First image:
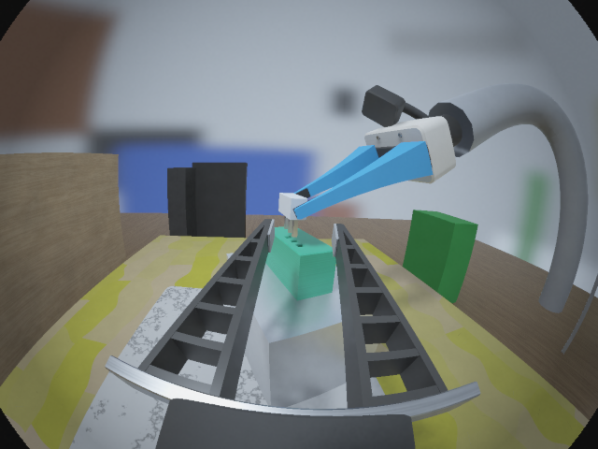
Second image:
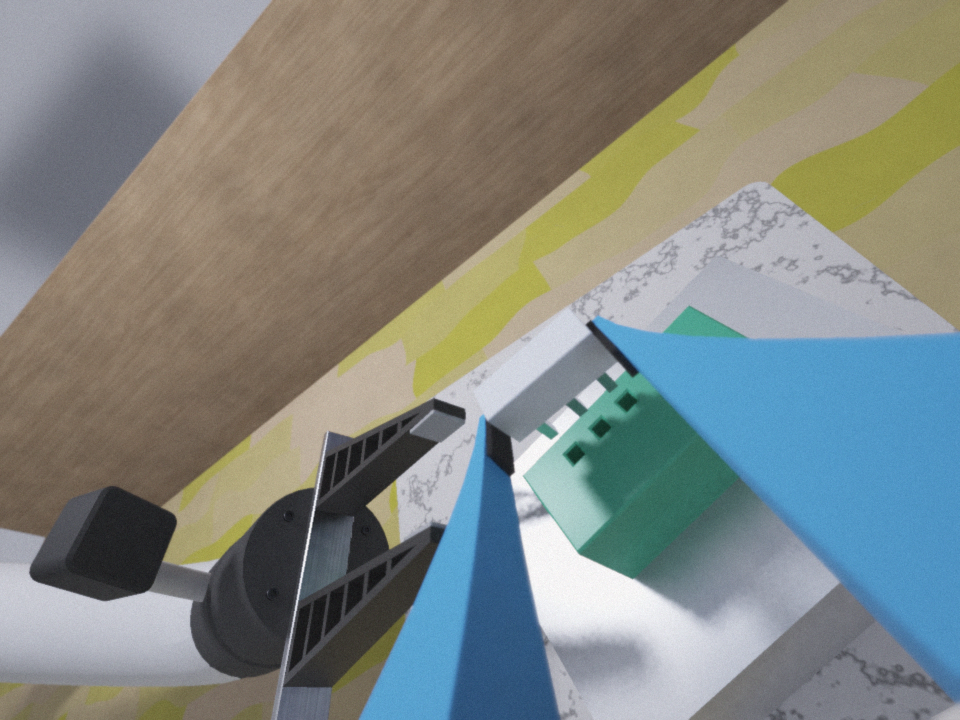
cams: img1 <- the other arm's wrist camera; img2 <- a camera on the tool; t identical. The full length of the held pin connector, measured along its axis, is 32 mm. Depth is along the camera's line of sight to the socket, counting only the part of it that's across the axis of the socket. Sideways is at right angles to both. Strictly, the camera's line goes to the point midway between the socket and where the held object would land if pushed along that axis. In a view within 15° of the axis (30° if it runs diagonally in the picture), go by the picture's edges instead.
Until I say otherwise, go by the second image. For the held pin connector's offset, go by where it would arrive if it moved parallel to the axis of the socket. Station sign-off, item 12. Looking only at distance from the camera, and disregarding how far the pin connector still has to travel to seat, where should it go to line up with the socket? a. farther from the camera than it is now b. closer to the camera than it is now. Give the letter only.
b
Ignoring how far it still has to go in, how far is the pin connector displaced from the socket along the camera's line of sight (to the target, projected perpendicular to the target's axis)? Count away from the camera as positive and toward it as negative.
+4.0 mm
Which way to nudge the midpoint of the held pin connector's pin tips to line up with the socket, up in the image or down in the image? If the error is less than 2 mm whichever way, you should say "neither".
neither
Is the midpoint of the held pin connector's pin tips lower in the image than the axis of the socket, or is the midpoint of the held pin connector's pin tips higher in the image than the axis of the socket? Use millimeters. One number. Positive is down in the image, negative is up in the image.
-0.3
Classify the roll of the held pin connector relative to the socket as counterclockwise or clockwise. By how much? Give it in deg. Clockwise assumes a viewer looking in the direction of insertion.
7.9 degrees clockwise
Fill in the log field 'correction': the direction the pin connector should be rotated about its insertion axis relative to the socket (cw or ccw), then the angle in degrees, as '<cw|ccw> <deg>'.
ccw 7.9
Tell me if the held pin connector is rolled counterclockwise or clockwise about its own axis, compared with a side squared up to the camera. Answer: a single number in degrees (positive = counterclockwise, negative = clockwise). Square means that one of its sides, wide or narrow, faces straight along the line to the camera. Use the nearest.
-11.0
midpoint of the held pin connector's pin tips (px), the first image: (290, 232)
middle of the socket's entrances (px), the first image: (294, 241)
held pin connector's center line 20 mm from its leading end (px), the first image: (291, 209)
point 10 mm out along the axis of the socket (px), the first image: (294, 230)
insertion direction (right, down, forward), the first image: [-0.06, 0.97, 0.23]
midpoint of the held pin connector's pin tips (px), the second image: (581, 410)
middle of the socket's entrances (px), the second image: (600, 427)
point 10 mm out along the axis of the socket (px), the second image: (586, 415)
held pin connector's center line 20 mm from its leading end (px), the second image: (549, 382)
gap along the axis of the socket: 8.1 mm
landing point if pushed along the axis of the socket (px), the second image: (593, 420)
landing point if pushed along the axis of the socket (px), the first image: (289, 241)
